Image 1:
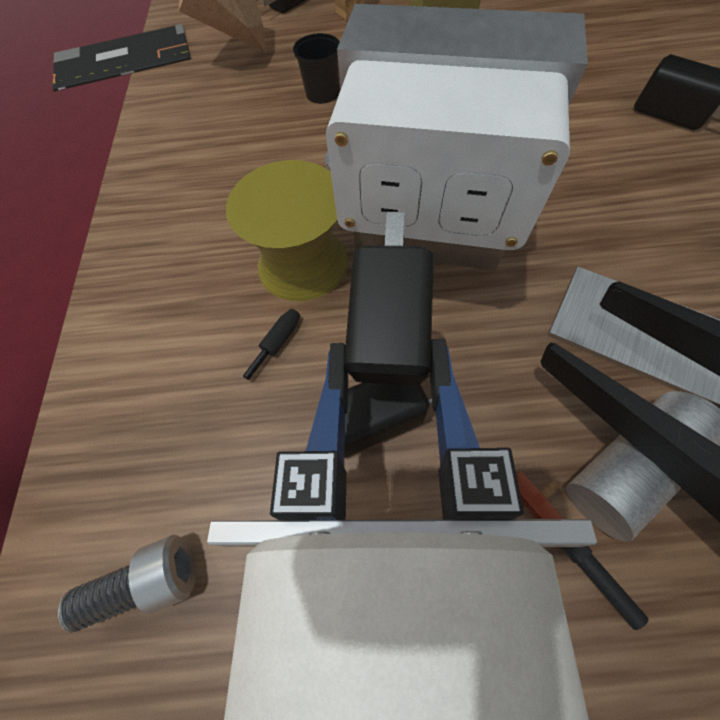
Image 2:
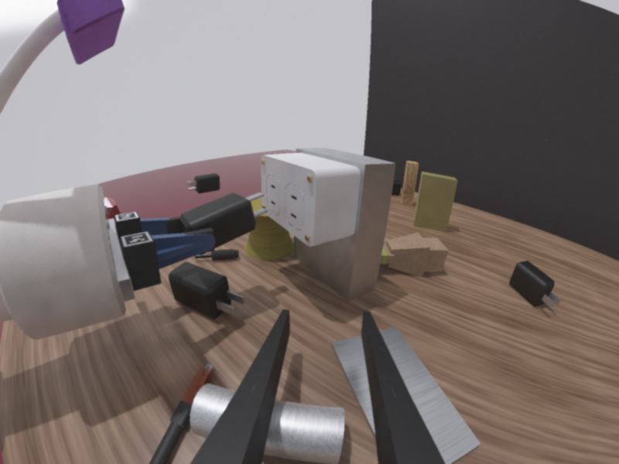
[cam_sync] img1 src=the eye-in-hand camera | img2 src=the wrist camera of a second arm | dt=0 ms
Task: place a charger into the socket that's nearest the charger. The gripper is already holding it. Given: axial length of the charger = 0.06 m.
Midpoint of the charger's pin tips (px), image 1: [395, 223]
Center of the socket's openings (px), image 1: [389, 197]
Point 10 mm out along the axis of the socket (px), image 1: [385, 217]
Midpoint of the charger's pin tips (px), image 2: [264, 201]
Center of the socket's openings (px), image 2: [273, 194]
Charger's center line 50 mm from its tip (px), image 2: [201, 229]
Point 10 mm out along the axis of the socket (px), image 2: [260, 196]
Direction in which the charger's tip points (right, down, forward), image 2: [0.75, -0.40, 0.53]
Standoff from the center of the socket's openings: 0.91 cm
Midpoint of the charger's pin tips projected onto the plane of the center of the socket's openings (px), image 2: [275, 200]
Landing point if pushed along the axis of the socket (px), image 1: [399, 205]

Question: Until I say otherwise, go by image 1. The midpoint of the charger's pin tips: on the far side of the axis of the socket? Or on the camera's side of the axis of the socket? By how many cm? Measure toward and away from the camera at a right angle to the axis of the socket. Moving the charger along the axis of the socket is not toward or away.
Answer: Far side, 0.26 cm

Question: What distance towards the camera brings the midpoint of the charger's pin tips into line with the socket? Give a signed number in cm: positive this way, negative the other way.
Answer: 0.26

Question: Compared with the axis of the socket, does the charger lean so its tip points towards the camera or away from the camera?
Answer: Towards

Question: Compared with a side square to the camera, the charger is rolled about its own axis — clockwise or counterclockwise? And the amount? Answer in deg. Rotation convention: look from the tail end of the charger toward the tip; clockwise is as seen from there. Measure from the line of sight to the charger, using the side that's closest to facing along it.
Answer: Counterclockwise, 2°
